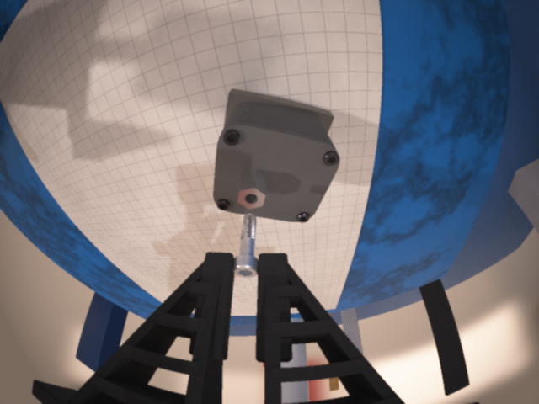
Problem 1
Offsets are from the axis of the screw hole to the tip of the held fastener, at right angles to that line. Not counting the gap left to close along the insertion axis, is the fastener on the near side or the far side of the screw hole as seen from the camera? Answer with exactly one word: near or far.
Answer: far
